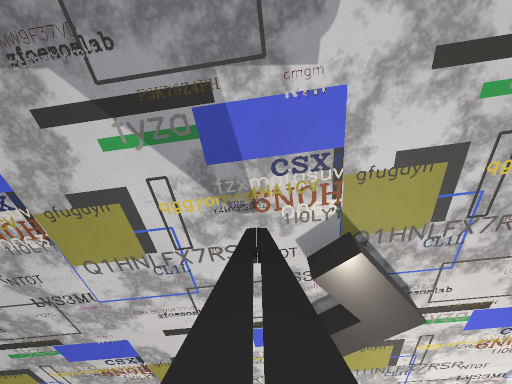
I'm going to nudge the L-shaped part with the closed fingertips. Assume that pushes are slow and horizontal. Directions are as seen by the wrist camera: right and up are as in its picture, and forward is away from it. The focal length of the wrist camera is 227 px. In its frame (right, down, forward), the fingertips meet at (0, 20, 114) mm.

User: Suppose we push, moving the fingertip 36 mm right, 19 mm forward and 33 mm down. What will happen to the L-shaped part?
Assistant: It slides along with almost no turn.

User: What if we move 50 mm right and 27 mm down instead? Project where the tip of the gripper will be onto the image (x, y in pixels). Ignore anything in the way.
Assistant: (357, 285)

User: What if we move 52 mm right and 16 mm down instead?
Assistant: (359, 264)
